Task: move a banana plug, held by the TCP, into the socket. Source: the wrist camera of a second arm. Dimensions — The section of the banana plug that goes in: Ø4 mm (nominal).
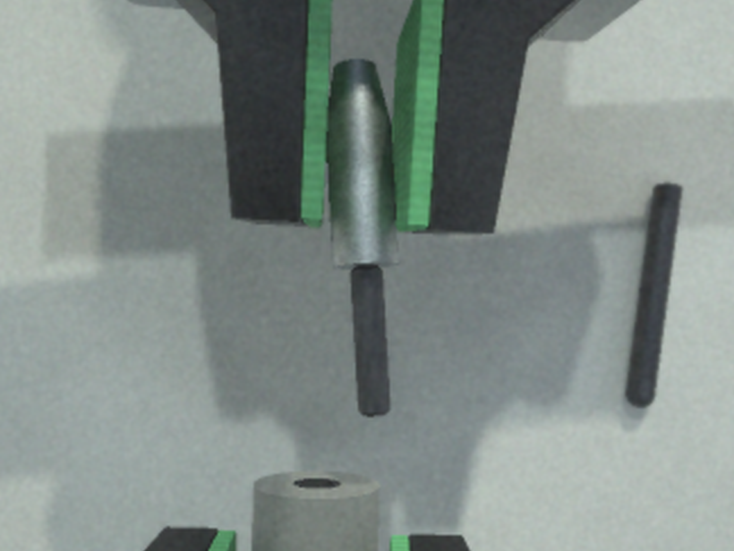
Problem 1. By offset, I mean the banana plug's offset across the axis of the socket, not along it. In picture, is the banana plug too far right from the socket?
Yes
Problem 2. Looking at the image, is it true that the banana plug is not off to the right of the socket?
No
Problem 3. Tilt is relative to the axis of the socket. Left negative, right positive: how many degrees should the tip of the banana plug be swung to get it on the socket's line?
-5°
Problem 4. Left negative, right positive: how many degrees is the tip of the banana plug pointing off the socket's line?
5°
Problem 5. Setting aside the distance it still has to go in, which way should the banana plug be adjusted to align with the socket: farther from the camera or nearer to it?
Farther
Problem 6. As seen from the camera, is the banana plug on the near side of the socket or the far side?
near
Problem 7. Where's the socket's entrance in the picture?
(317, 483)
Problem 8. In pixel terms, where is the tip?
(374, 414)
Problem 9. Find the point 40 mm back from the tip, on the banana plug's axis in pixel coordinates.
(355, 83)
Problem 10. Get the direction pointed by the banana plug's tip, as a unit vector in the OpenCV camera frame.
[0.06, 1.00, 0.01]
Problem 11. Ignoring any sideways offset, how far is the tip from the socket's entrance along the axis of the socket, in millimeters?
9.5 mm
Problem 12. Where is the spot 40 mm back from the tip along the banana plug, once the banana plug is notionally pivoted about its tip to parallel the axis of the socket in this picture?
(383, 87)
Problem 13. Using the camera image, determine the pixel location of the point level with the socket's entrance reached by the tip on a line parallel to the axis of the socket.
(372, 493)
